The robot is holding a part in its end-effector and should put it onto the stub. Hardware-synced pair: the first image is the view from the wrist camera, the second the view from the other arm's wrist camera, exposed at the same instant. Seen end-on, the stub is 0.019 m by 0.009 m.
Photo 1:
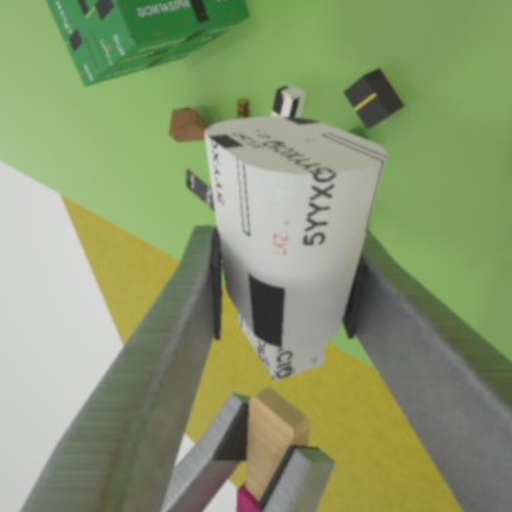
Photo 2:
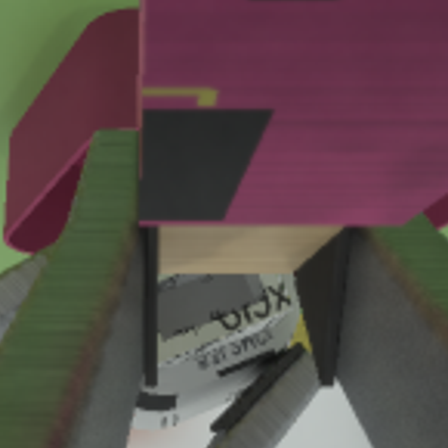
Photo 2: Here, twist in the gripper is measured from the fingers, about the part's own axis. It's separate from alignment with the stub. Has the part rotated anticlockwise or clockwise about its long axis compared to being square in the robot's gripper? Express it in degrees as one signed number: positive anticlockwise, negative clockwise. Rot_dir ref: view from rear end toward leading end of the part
+21.8
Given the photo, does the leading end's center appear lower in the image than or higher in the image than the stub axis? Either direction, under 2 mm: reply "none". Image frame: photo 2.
lower
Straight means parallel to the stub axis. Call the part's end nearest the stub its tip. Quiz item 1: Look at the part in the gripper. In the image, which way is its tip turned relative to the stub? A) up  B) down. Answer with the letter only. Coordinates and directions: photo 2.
A
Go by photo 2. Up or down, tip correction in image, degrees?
Down 2.5°
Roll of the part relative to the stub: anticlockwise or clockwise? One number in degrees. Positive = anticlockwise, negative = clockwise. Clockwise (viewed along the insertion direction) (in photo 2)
-21.2
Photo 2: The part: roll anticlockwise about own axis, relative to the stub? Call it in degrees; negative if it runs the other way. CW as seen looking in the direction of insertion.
-21.2
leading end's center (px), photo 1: [278, 341]
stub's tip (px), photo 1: [279, 406]
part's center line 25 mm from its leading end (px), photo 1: [281, 270]
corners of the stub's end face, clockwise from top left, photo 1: [254, 396], [268, 386], [306, 416], [293, 428]
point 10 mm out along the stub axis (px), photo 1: [281, 383]
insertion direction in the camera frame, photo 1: [-0.02, 0.92, 0.39]
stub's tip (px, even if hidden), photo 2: [220, 242]
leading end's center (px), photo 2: [205, 293]
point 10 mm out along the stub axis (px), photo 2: [214, 254]
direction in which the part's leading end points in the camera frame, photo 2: [0.00, -0.37, -0.93]
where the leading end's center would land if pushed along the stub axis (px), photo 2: [220, 267]
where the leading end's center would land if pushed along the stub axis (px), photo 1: [272, 412]
